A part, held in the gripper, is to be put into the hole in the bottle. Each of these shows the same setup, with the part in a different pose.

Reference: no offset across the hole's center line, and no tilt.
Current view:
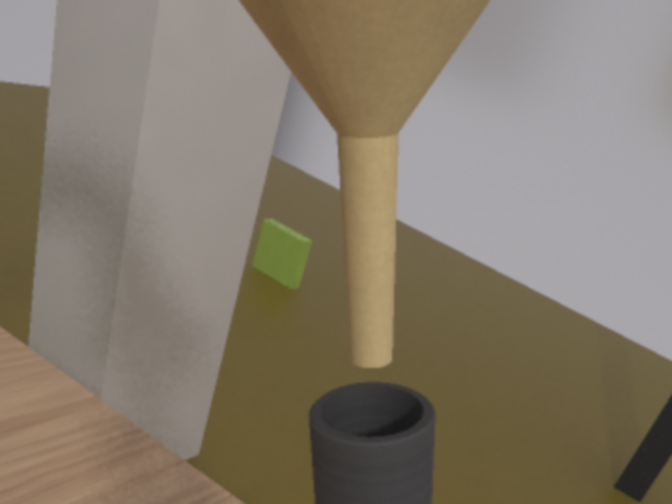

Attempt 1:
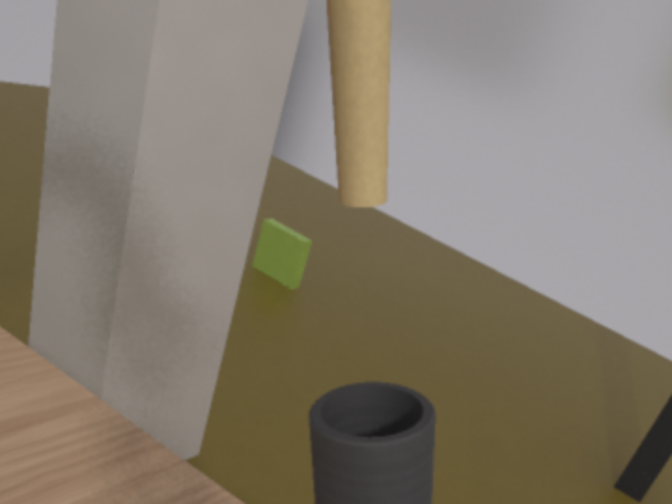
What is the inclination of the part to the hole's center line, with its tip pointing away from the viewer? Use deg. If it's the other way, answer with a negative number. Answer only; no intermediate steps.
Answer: 0

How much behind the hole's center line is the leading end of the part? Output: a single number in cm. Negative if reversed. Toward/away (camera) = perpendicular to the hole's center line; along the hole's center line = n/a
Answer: -0.19

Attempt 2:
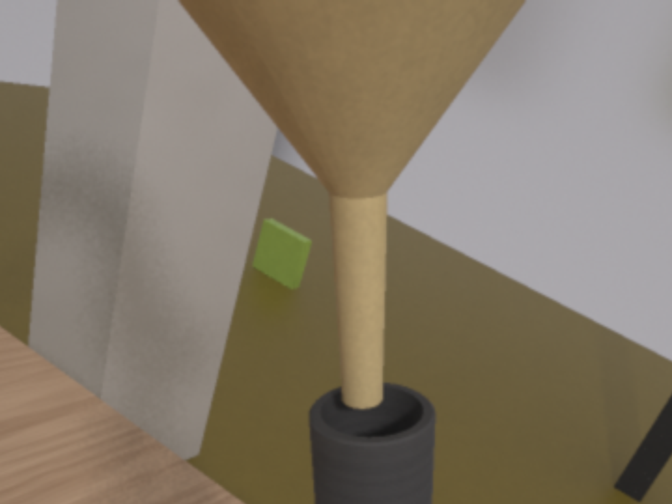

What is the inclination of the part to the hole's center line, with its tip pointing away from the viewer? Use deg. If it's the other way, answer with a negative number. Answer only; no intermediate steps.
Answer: 0

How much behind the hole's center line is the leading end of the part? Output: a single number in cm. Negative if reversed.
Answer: 0.09

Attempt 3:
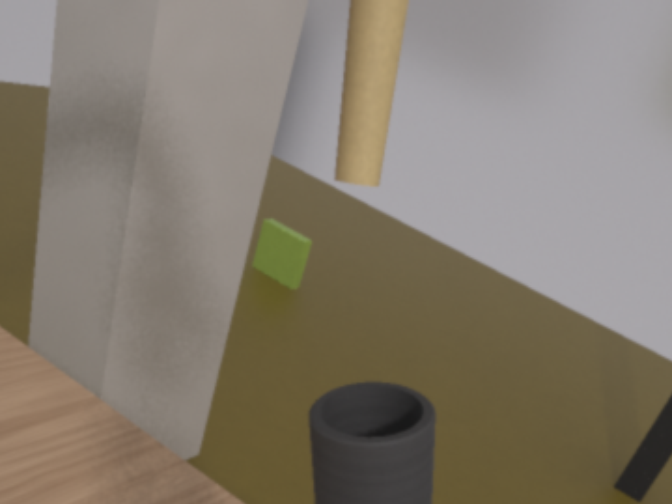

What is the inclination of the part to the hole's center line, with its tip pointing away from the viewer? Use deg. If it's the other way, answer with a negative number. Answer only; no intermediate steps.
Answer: -9

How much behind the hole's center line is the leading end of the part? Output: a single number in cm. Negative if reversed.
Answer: 0.52

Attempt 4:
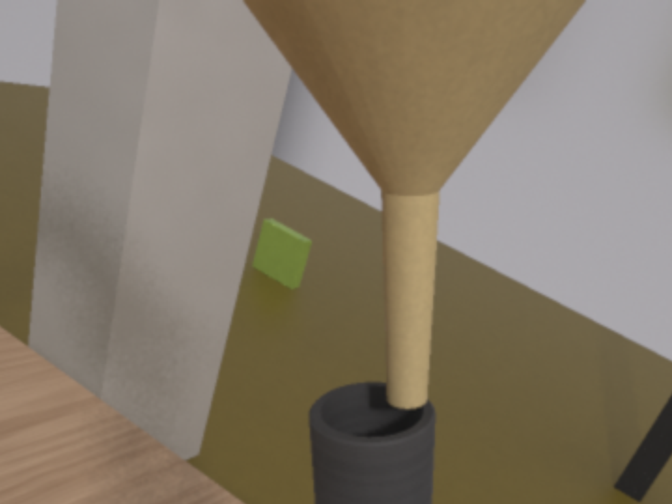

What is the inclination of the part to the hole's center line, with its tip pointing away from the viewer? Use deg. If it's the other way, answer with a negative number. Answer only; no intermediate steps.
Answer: -1

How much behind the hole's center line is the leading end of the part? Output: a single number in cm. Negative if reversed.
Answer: 0.05

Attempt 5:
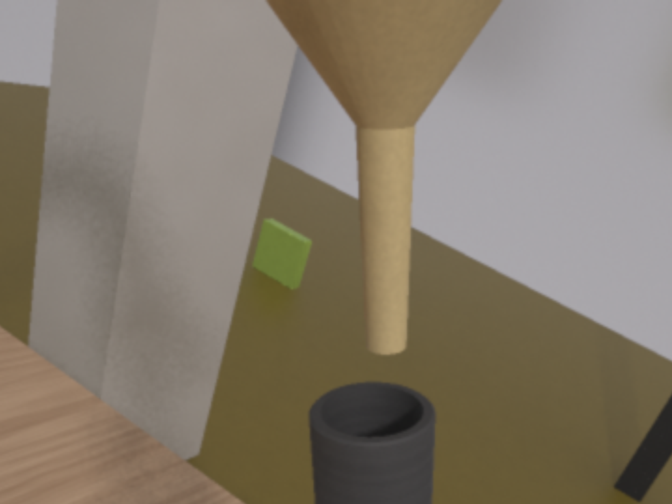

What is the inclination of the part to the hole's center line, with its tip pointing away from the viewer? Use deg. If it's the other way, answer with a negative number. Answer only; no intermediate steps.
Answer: 0

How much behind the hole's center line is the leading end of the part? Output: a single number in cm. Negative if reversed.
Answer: 0.34

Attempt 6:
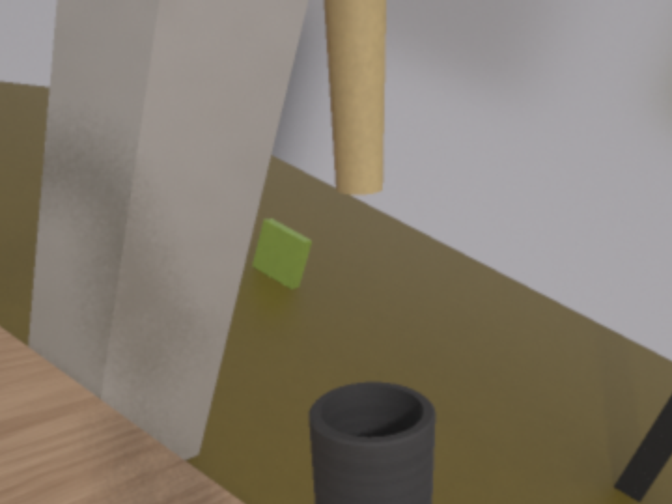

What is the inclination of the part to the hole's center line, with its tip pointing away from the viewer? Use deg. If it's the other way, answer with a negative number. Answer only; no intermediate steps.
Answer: 0

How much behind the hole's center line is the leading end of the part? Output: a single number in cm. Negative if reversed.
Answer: 0.08

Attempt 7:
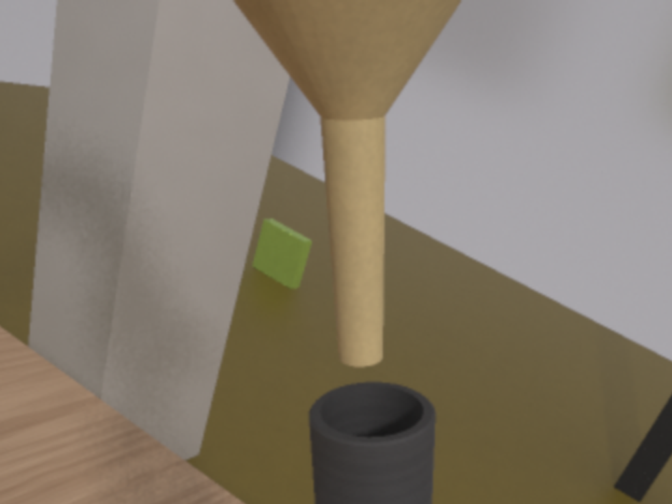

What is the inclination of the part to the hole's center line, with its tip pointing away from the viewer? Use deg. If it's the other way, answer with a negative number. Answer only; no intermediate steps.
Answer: 0

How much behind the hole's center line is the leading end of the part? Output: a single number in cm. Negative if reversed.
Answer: -0.42
